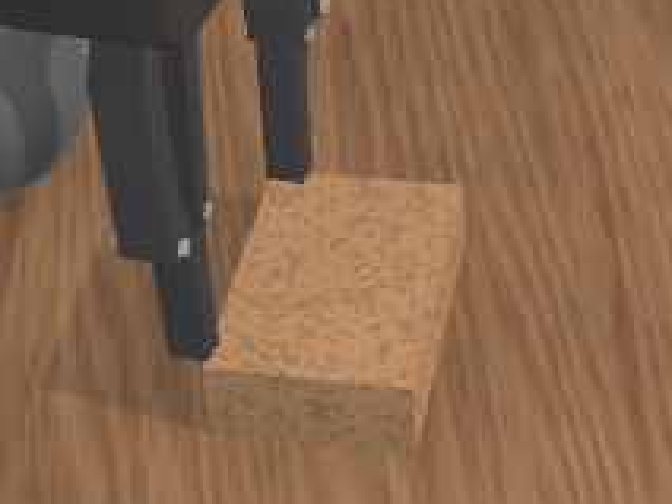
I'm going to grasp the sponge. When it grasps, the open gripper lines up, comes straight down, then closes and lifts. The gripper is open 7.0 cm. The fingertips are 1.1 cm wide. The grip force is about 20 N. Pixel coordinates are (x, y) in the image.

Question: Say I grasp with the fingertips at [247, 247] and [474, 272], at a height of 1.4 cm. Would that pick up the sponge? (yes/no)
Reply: yes
